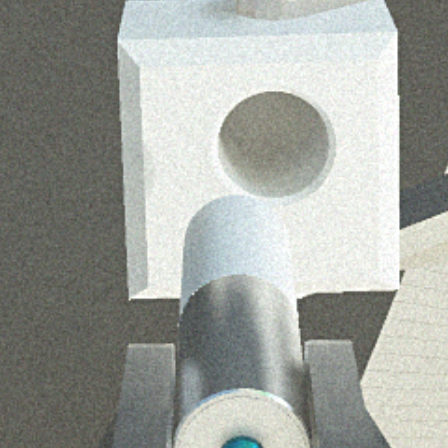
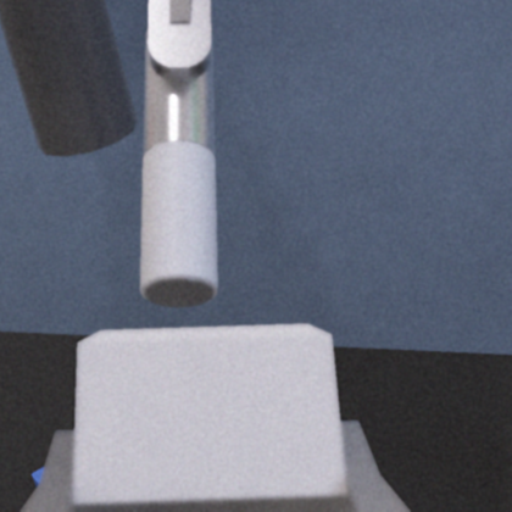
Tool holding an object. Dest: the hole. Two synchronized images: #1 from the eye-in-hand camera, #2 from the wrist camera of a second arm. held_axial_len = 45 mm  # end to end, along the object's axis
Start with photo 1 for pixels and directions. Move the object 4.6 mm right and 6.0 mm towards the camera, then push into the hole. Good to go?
Yes. It's already straight, so go ahead.
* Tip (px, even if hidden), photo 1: (236, 243)
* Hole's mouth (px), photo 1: (273, 147)
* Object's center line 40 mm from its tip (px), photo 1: (241, 431)
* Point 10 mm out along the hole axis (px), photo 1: (277, 179)
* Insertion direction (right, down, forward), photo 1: [-0.03, -0.21, 0.98]
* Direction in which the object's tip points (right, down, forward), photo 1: [-0.02, -0.19, 0.98]
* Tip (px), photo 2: (179, 293)
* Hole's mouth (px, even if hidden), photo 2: (228, 359)
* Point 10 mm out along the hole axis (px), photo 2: (225, 287)
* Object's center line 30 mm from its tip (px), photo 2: (179, 109)
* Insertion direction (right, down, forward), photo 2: [0.03, 0.86, -0.51]
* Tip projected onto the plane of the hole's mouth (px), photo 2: (180, 373)
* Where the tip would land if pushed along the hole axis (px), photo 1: (234, 203)
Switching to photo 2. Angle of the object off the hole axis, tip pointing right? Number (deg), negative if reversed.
-1
